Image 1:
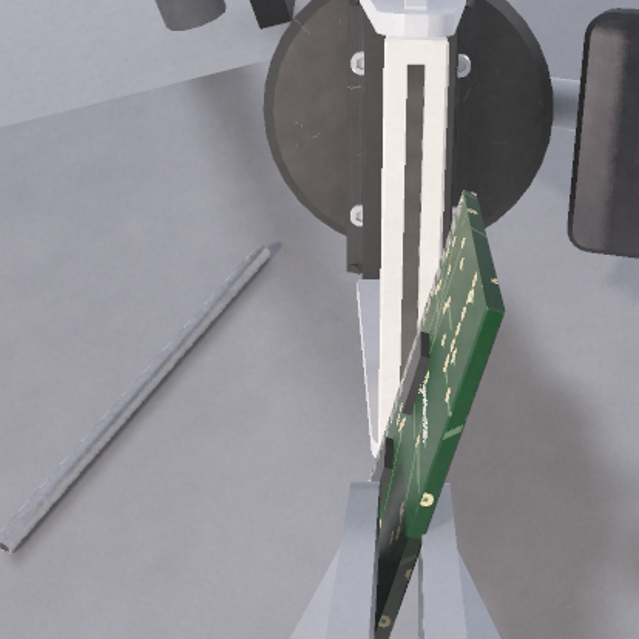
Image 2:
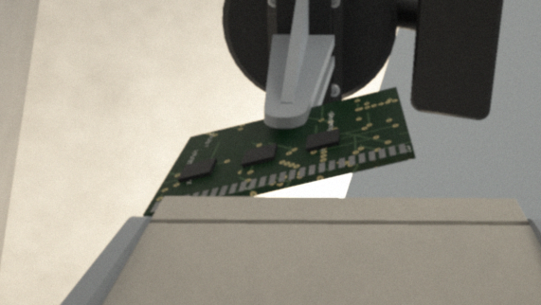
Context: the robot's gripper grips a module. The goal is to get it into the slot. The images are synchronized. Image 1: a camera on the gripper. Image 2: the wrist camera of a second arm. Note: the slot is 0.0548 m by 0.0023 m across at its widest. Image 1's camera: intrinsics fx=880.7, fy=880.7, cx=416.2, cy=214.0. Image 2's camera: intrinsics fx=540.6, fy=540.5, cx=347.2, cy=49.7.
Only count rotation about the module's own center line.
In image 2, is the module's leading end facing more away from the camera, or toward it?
toward
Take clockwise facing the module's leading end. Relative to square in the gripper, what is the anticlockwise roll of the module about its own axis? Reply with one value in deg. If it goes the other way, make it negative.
+15
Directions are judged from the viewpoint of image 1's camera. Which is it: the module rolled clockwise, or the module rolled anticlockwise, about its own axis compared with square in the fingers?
clockwise
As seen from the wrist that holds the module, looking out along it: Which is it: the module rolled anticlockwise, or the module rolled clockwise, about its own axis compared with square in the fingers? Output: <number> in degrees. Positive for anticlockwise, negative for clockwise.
-15
